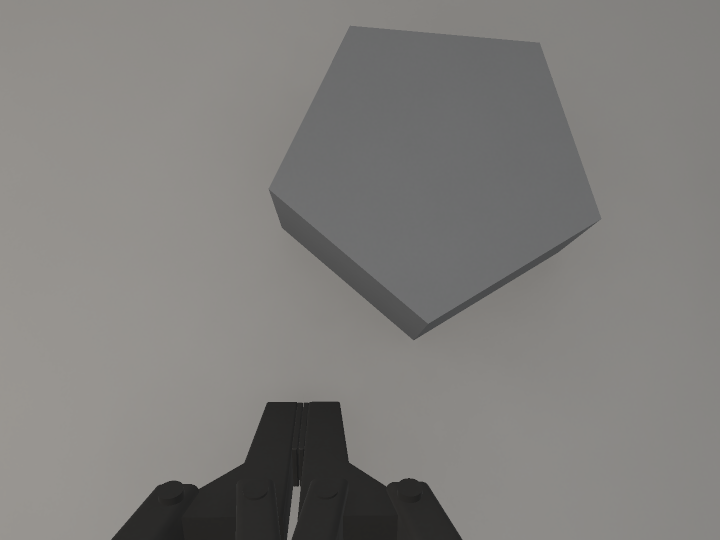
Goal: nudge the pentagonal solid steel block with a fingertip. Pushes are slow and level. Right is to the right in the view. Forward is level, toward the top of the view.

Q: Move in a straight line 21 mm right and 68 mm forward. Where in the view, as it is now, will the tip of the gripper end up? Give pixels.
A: [391, 152]

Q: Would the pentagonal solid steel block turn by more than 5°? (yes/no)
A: yes

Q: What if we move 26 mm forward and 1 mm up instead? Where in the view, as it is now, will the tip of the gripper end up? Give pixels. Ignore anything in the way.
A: [306, 310]
